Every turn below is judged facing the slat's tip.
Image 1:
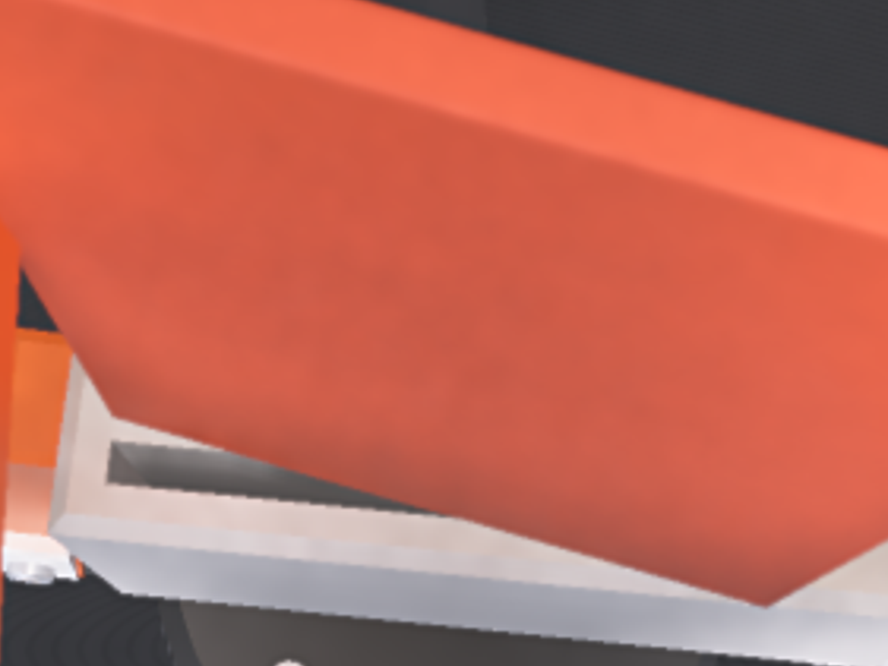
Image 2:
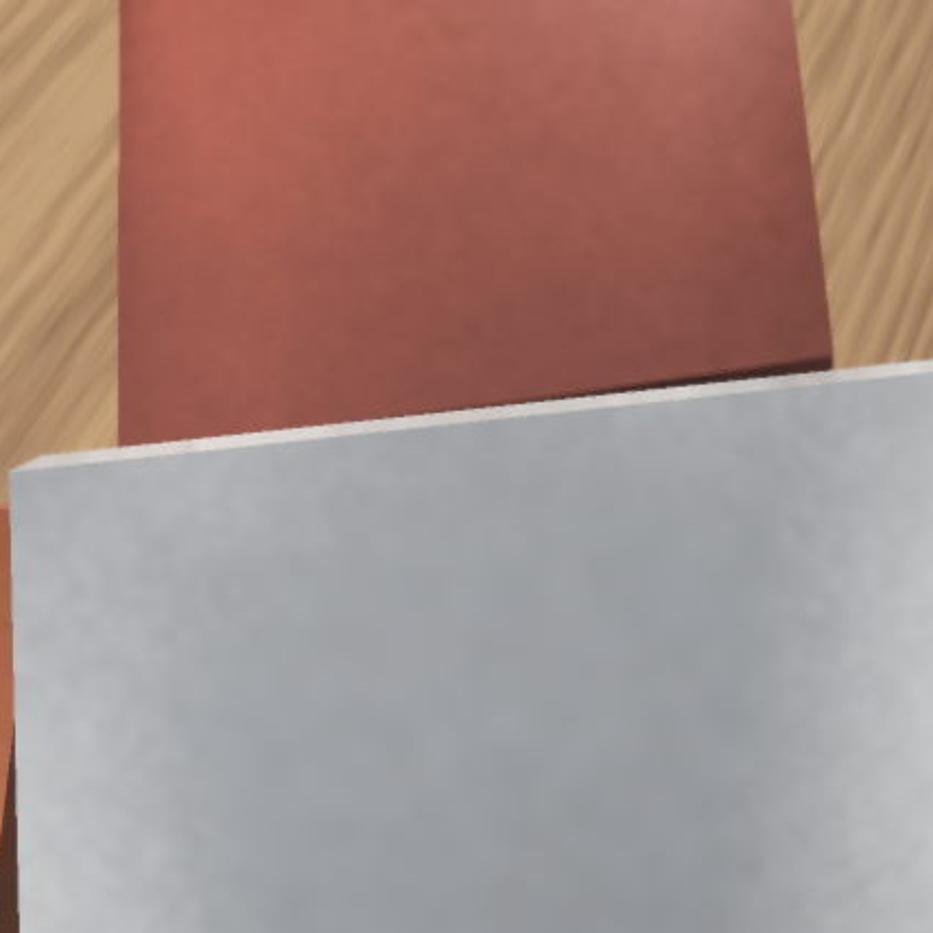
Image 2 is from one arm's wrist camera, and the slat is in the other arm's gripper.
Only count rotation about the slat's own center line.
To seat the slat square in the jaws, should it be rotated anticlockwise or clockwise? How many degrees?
15 deg clockwise
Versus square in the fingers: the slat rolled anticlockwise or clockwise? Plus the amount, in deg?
15 deg anticlockwise
